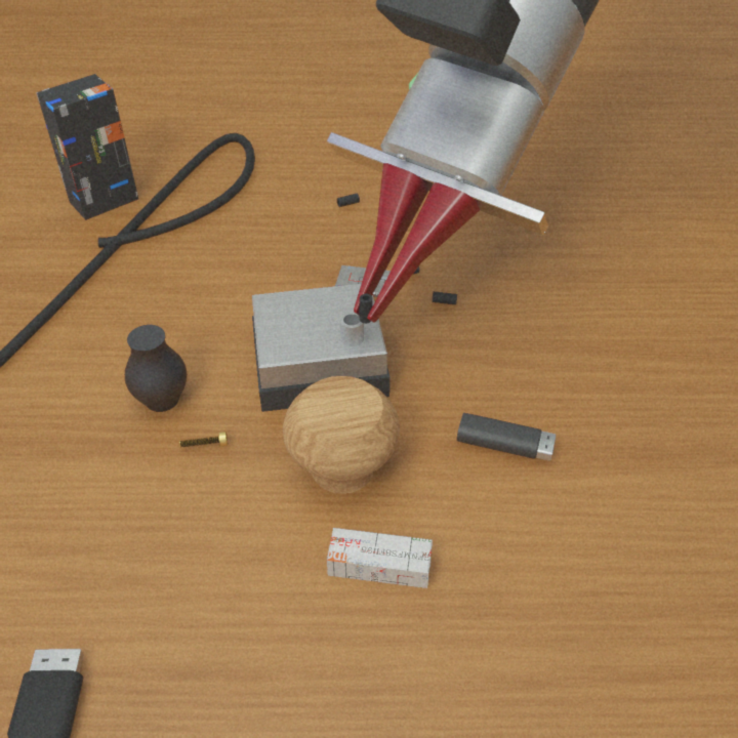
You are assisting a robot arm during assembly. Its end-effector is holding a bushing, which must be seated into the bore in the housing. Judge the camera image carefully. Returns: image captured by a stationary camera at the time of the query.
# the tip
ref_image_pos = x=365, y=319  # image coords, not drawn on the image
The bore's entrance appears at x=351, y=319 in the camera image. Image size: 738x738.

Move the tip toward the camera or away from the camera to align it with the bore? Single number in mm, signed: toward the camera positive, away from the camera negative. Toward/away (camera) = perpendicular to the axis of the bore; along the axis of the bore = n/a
-1.0
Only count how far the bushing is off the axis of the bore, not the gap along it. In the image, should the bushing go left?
Yes
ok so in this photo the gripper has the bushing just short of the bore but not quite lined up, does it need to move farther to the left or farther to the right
farther to the left
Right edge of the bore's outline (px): x=360, y=319
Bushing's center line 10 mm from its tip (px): x=365, y=304
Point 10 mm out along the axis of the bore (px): x=351, y=305
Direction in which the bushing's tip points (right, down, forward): [-0.01, 0.69, 0.73]
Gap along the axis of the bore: 1.1 mm
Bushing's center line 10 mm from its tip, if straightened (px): x=365, y=304
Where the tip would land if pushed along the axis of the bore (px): x=365, y=320
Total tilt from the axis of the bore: 1°
